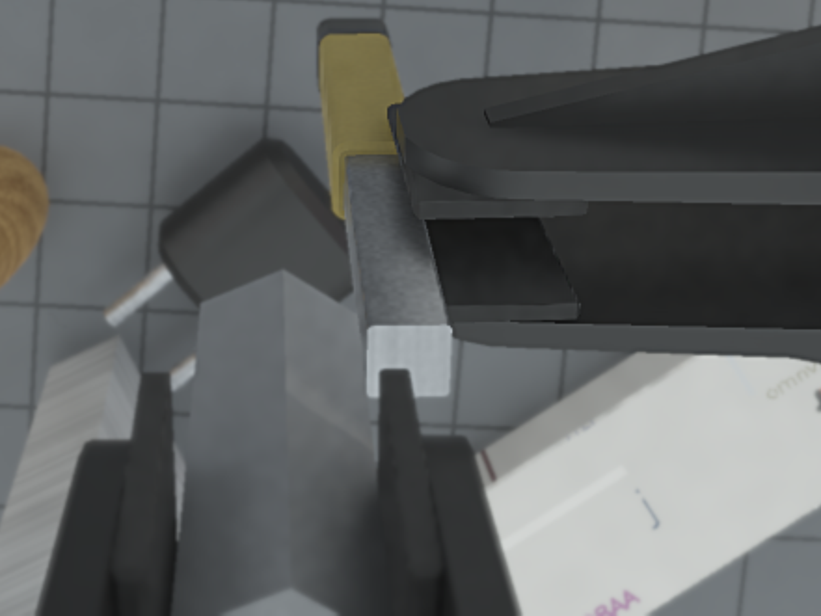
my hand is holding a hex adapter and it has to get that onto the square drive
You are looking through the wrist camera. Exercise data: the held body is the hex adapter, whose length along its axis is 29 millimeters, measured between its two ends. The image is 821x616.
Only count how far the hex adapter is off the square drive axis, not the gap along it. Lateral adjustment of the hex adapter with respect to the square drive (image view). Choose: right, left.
Right

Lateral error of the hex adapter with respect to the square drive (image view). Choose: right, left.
Left

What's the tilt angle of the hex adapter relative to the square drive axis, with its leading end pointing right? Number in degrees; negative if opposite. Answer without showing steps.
0

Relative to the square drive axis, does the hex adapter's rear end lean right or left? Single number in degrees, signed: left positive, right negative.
0

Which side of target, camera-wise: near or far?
Near.

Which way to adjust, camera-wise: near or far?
Far.

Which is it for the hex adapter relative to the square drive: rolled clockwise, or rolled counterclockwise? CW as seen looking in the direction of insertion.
clockwise

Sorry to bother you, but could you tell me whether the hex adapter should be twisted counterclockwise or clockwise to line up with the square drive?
Counterclockwise

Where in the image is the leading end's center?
(275, 345)

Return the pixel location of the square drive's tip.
(408, 361)

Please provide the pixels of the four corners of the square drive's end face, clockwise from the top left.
(367, 326), (452, 325), (449, 396), (366, 397)

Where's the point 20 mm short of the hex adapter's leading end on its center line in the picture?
(277, 555)

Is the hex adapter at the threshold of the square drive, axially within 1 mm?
yes

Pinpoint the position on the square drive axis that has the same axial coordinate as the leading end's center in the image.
(409, 362)

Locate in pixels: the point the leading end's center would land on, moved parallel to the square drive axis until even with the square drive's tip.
(275, 343)

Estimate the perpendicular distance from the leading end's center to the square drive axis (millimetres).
10 mm
